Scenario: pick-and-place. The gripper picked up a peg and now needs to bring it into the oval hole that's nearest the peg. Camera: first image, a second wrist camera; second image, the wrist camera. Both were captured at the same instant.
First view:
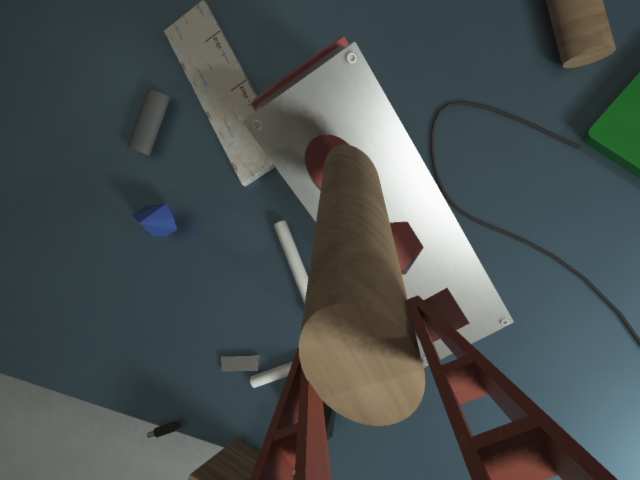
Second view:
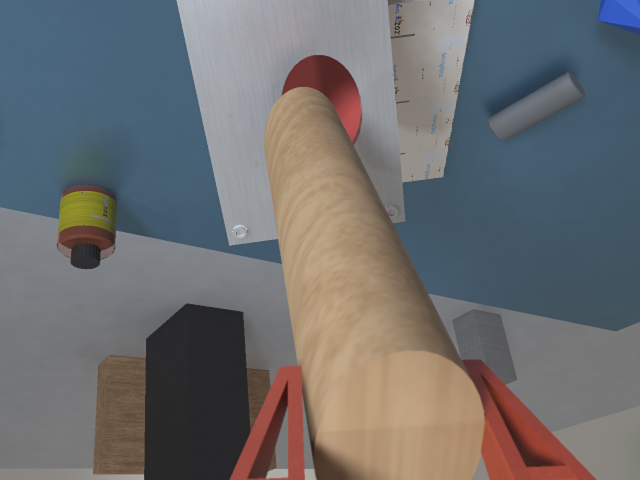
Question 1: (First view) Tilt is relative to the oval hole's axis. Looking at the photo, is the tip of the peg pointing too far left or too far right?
It's pointing too far right.
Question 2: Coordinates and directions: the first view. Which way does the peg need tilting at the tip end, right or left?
Left
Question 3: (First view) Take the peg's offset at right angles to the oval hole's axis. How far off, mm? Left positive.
-7.3 mm
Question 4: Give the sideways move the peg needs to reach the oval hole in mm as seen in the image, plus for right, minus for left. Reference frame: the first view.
-7.3 mm
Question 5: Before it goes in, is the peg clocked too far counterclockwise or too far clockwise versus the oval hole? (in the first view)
clockwise
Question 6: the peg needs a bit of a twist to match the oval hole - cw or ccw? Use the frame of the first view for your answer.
ccw
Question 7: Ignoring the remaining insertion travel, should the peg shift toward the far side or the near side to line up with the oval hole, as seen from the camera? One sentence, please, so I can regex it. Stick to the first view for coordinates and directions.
It should shift toward the far side.
